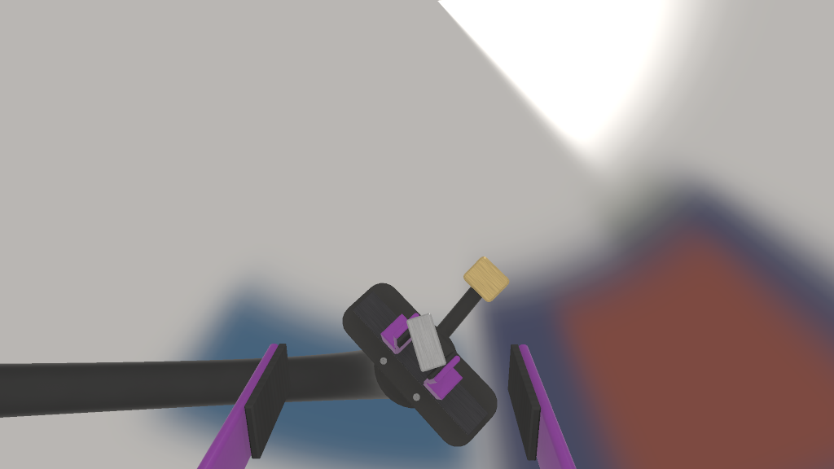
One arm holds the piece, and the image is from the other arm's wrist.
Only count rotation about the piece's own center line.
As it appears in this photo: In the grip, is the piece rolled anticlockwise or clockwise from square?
Clockwise
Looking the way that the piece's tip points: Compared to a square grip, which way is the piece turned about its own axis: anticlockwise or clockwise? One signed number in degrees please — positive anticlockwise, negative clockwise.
26.9
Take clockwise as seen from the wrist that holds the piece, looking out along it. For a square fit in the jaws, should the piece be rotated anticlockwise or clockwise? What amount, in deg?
Clockwise, 26.9 degrees
